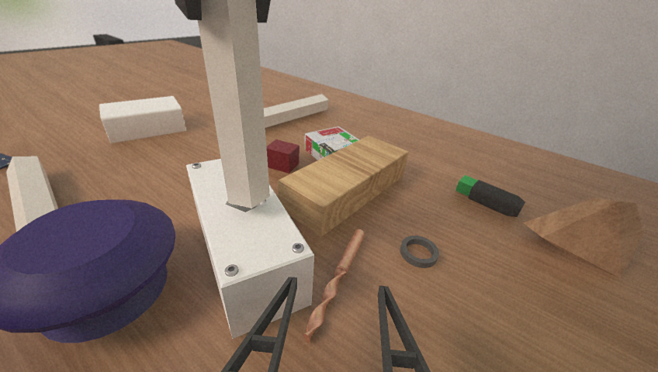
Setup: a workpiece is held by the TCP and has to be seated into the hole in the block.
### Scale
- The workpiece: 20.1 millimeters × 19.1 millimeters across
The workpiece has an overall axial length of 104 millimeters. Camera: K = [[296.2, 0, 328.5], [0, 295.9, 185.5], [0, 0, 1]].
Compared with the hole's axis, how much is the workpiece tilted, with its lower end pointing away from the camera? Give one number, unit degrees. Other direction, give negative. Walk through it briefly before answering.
If it were straight, the workpiece would be seen about 54° from end-on
It's seen about 55° from end-on
Its rear end leans 55 - 54 = 1° away from the camera, so its lower end points towards the camera
Final answer: -1
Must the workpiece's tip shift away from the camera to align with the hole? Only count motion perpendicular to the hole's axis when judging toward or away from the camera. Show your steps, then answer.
Lower end at [248, 196], hole at [246, 198]
Gap along the axis ≈ 7.1 mm
Pushed straight in, it lands at [250, 207]
Its miss has a component of 9.2 px towards the camera
Scale that way ≈ 1.16 px/mm
Offset = 9.2 / 1.16 = 7.9 mm
Final answer: yes
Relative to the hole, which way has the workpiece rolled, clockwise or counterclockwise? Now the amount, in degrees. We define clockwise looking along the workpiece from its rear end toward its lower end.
9 degrees counterclockwise
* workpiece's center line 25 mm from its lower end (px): [243, 152]
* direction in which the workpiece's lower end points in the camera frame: [-0.05, 0.84, 0.55]
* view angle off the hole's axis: 53 degrees
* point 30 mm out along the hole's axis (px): [240, 149]
